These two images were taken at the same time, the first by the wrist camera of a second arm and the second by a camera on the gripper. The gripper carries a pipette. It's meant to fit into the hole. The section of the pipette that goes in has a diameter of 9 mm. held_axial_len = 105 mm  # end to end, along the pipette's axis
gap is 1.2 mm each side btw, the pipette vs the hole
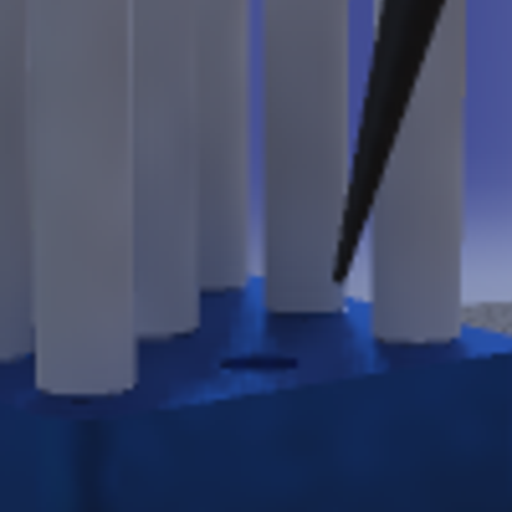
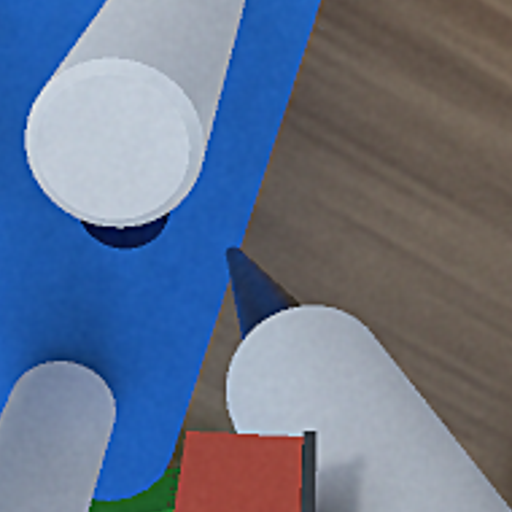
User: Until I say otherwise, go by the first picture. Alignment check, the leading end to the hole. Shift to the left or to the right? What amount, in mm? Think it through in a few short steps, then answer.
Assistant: Leading end at (338, 282), hole at (260, 363)
Gap along the axis ≈ 13.2 mm
Pushed straight in, it lands at (338, 377)
Its miss has a component of 77.6 px to the right
Scale that way ≈ 7.11 px/mm
Offset = 77.6 / 7.11 = 10.9 mm
Final answer: left, 10.9 mm
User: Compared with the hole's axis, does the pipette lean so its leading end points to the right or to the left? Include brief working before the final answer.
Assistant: Leading end at (338, 282)
30 mm back along its center line: (394, 70)
If it were straight, that would be at (339, 63)
The difference has a component of 54.7 px to the right
At about 7.43 px/mm, that's 54.7 / 7.43 = 7.4 mm
Its back end leans asin(7.4 / 30) = 14° that way, so its leading end points to the left
Final answer: left
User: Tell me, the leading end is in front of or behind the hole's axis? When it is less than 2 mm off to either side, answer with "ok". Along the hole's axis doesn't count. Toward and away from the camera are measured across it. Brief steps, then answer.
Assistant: The first picture: leading end at (338, 282), hole at (260, 363)
The second picture: leading end at (233, 253), hole at (123, 205)
Let g be the gap along the axis, d the offset away from the first picture's camera, and s the offset to the right in the first picture
s ≈ 10.9 mm
In the first picture it looks 11.0 mm out along the axis: 0.98 g + 0.21 d = 11.0
In the second picture it looks 13.5 mm across the axis (right is positive): -0.86 d + 0.52 s = 13.5
Solving: g = 13.2 mm, d = -9.1 mm
Final answer: in front
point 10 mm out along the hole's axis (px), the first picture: (259, 294)
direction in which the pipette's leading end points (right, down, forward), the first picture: [-0.27, 0.94, 0.22]
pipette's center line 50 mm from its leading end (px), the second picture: (318, 403)
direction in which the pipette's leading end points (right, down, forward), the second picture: [-0.22, -0.13, 0.97]
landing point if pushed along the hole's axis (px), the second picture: (240, 212)
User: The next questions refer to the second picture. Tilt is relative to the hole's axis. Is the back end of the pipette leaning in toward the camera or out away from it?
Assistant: toward
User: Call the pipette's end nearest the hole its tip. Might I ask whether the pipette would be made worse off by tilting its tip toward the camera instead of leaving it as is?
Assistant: No
